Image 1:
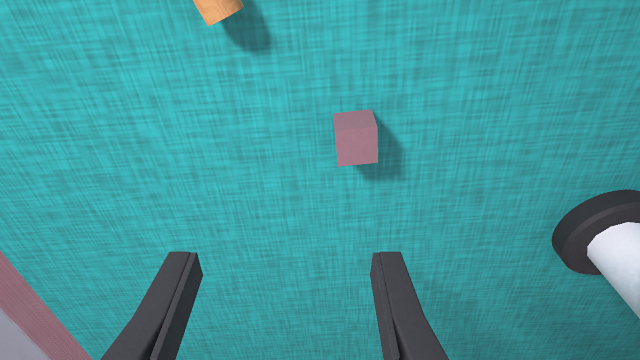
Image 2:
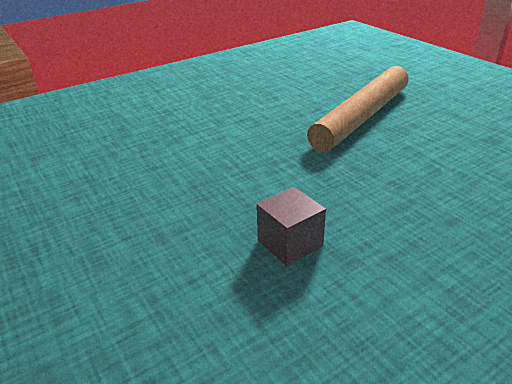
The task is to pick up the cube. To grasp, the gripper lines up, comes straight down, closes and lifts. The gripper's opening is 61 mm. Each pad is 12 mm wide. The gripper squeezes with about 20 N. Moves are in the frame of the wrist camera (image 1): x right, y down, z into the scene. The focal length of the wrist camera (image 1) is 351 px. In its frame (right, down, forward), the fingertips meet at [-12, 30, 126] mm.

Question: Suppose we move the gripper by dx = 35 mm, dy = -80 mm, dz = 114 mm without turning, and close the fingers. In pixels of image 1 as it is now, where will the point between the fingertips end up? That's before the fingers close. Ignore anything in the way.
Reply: [353, 106]

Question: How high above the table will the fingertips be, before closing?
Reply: 15 mm

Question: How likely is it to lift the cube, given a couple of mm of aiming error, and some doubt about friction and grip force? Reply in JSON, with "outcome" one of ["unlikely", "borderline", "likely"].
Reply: {"outcome": "unlikely"}

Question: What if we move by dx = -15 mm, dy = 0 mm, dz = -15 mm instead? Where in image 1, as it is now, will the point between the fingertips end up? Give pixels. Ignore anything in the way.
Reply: [233, 274]

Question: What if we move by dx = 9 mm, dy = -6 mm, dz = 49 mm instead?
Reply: [314, 227]

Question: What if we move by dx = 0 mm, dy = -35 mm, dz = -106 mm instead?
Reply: [100, 91]

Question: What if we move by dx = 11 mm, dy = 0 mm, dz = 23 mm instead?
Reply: [317, 250]
